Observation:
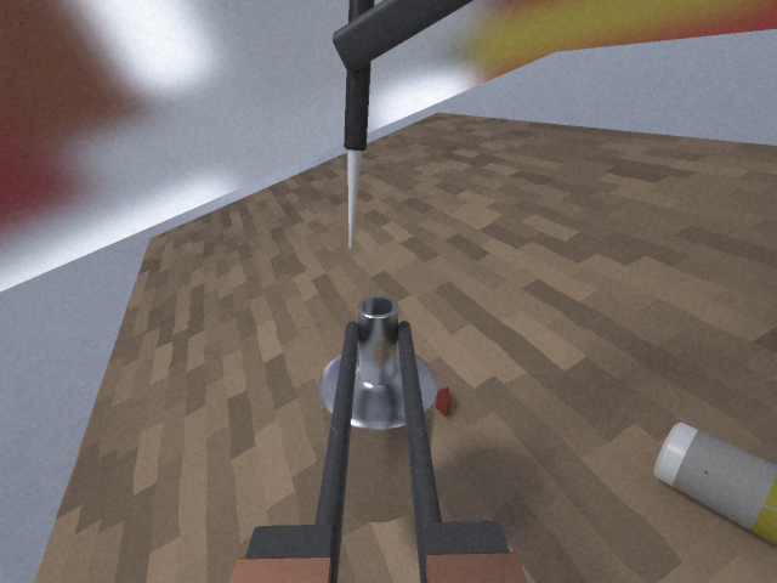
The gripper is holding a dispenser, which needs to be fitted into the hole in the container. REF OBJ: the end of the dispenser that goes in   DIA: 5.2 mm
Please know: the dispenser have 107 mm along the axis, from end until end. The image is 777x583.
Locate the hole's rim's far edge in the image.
(377, 297)
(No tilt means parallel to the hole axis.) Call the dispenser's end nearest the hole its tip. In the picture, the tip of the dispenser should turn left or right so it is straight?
right
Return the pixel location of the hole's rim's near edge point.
(378, 314)
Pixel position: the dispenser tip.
(350, 248)
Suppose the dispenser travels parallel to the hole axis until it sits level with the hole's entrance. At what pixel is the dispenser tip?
(352, 303)
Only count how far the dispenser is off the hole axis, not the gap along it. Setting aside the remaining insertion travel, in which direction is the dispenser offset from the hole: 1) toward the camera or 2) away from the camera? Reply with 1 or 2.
2
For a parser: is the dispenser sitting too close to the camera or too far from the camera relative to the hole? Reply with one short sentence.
It is too far from the camera.
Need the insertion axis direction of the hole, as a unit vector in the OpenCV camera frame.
[-0.01, 0.87, 0.50]
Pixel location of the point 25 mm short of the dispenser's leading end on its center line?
(353, 179)
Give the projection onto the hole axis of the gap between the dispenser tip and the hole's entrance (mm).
24 mm
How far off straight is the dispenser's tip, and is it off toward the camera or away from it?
11°, toward the camera
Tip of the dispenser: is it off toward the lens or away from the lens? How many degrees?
Toward the lens, 11°
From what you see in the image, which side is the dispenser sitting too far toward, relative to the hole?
The left
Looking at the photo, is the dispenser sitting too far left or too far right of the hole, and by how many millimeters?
Too far left, 10 mm
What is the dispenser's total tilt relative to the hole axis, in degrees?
12 degrees
